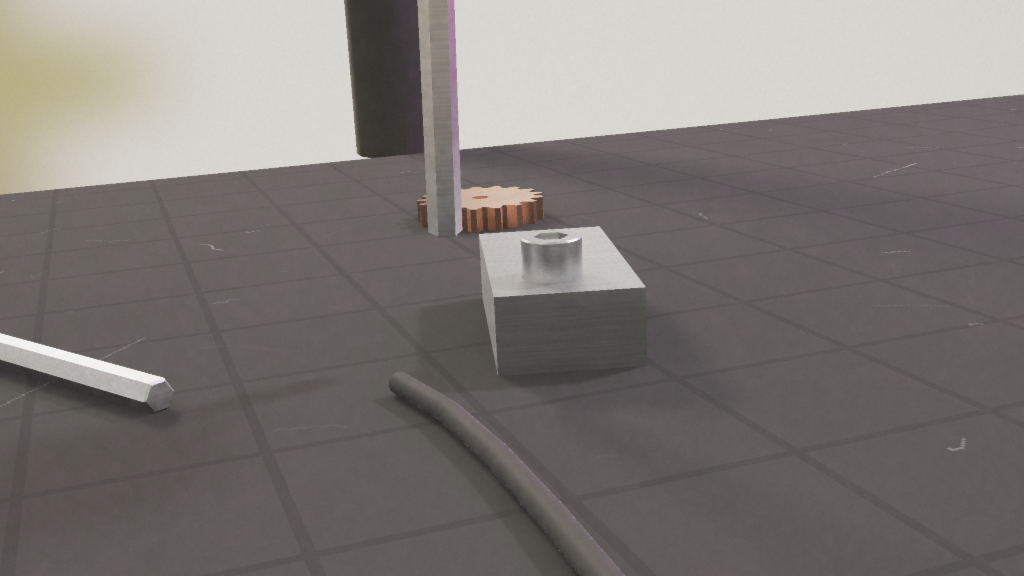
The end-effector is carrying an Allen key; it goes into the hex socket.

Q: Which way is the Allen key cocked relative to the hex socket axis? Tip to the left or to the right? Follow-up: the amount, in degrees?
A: 2 degrees left
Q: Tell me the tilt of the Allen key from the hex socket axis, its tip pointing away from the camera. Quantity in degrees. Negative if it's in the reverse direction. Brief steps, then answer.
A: If it were straight, the Allen key would be seen about 78° from end-on
It's seen about 72° from end-on
Its rear end leans 78 - 72 = 6° nearer to the camera, so its tip points further from the camera
Answer: 6
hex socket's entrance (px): [551, 235]
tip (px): [445, 233]
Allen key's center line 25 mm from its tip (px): [441, 132]
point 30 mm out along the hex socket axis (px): [546, 112]
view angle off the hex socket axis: 78 degrees
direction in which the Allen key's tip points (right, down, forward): [0.02, 0.93, 0.36]
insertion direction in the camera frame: [0.05, 0.96, 0.26]
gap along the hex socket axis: 2.0 mm
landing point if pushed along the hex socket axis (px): [445, 241]
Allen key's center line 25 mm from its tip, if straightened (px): [438, 130]
